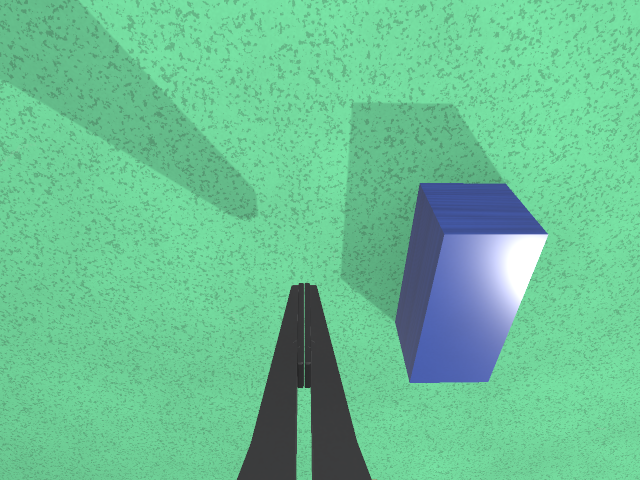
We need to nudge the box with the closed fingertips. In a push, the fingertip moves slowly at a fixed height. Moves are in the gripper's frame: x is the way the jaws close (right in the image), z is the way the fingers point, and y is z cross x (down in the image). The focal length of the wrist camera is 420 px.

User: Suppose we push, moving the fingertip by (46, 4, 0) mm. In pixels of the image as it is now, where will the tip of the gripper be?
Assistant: (449, 303)

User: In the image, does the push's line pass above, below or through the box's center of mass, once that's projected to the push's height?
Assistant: Through it

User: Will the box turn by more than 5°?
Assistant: No.

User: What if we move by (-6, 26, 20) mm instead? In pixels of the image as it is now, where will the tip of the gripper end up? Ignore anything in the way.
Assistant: (289, 308)

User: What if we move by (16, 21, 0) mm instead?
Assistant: (350, 340)
